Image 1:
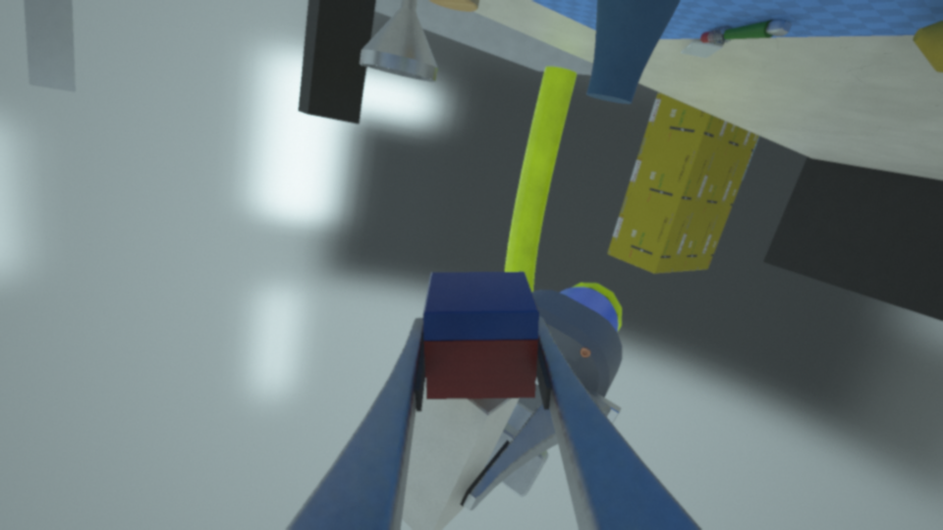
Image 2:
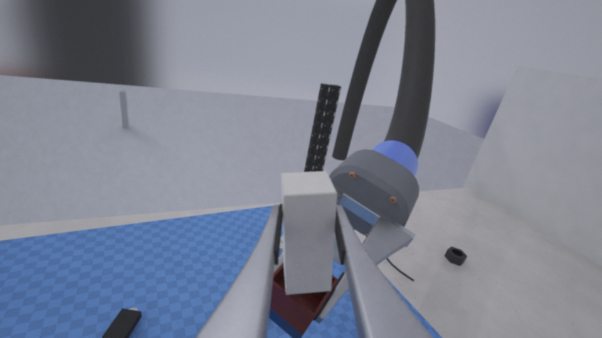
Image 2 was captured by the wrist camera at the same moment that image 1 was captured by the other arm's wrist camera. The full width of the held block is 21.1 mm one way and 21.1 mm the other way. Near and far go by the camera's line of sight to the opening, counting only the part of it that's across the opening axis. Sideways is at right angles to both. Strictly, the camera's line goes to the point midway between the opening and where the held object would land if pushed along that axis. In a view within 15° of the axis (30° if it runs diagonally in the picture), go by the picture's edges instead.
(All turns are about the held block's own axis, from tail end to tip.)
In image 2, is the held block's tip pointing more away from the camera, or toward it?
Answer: away
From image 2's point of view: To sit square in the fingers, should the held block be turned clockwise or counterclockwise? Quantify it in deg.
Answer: clockwise, 6°
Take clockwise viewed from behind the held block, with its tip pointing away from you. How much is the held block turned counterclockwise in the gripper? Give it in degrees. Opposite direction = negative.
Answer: 6
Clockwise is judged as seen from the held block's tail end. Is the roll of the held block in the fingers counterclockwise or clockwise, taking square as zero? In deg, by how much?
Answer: counterclockwise, 6°
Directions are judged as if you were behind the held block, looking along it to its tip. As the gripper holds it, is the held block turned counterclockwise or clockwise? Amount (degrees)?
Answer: counterclockwise, 6°
